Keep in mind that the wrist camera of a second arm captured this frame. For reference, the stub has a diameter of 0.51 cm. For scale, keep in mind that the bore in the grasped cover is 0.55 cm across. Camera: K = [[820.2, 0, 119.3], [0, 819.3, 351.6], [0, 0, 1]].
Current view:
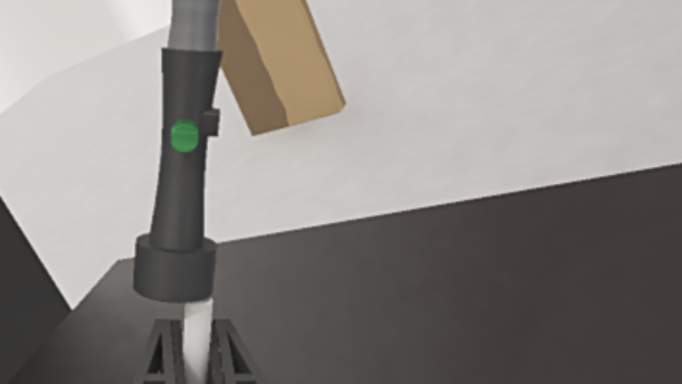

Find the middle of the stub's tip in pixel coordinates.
[199, 298]
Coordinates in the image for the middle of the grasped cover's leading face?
[172, 289]
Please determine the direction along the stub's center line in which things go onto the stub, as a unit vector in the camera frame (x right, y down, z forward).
[-0.02, 0.88, 0.48]
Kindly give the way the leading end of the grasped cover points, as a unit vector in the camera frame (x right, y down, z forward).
[-0.05, 0.92, 0.39]
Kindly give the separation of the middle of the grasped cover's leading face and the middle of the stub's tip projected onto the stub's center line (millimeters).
0.9 mm
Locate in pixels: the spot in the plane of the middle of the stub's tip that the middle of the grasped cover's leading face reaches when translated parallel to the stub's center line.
[172, 294]
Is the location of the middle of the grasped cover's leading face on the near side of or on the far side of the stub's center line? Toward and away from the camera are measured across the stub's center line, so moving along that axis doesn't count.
Far side
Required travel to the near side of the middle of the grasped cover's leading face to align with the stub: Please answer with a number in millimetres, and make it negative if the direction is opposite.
1.1
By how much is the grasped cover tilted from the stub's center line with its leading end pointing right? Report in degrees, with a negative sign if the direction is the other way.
-1
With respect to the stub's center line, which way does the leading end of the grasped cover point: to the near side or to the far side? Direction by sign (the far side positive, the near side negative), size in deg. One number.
-6
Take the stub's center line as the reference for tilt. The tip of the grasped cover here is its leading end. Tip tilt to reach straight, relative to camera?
6° away from the camera.
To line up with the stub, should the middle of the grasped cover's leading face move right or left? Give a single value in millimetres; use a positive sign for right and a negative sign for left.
5.2
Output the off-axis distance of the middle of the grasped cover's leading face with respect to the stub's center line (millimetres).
5.3 mm
